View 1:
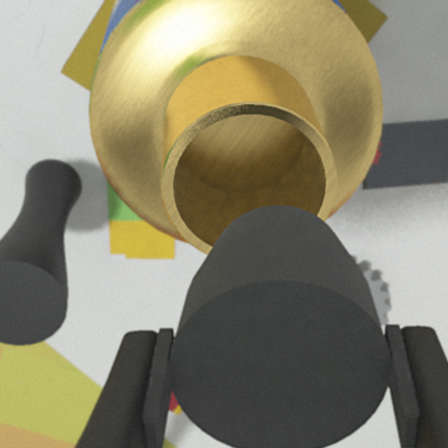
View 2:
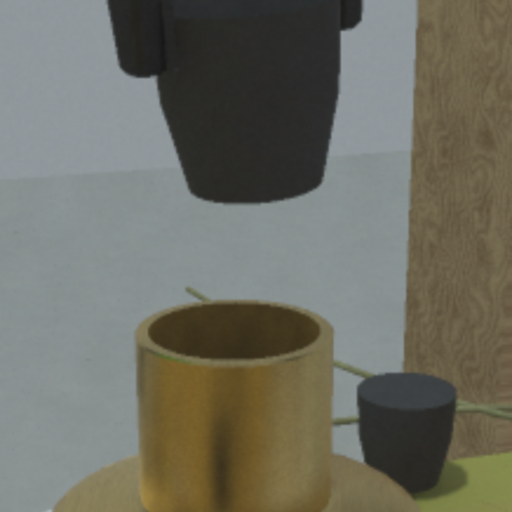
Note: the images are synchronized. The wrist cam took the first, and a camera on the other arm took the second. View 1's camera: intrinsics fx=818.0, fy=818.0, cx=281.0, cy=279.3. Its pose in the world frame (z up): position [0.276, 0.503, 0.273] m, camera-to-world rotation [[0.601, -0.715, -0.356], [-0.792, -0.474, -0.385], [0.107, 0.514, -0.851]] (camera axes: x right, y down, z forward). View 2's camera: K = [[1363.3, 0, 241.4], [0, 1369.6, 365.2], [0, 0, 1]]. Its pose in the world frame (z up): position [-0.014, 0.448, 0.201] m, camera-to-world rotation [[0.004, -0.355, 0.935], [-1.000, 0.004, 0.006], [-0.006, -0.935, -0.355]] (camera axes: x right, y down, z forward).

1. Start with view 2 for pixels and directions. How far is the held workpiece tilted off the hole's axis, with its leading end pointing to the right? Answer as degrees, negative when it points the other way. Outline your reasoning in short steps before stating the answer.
Leading end at (255, 182)
30 mm back along its center line: (243, 11)
If it were straight, that would be at (255, 8)
The difference has a component of 11.9 px to the left
At about 5.9 px/mm, that's 11.9 / 5.9 = 2.0 mm
Its back end leans asin(2.0 / 30) = 4° that way, so its leading end points to the right
Answer: 4
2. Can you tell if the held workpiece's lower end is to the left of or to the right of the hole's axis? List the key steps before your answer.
Leading end at (255, 182), hole at (234, 329)
Gap along the axis ≈ 27.7 mm
Pushed straight in, it lands at (256, 330)
Its miss has a component of 21.8 px to the right
Scale that way ≈ 5.39 px/mm
Offset = 21.8 / 5.39 = 4.0 mm
Answer: Right
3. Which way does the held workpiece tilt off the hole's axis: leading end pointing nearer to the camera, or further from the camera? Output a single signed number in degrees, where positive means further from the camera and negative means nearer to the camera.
4
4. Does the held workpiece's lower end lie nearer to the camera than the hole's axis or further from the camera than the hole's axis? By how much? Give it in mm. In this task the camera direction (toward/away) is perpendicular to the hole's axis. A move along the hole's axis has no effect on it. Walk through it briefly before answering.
View 2: leading end at (255, 182), hole at (234, 329)
View 1: leading end at (278, 264), hole at (250, 187)
Let g be the gap along the axis, d the offset away from view 2's camera, and s the offset to the right in view 2
s ≈ 4.0 mm
In view 2 it looks 26.0 mm out along the axis: 0.94 g + 0.33 d = 26.0
In view 1 it looks 14.5 mm out along the axis: 0.42 g - 0.64 d + 0.64 s = 14.5
Solving: g = 27.8 mm, d = -0.4 mm
Answer: 0.4 mm nearer
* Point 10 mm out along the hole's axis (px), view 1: (254, 209)
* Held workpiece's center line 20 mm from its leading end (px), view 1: (279, 327)
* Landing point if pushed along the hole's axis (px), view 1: (264, 199)
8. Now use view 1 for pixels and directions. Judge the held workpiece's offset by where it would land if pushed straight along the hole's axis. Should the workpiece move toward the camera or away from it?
toward
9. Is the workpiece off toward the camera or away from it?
away
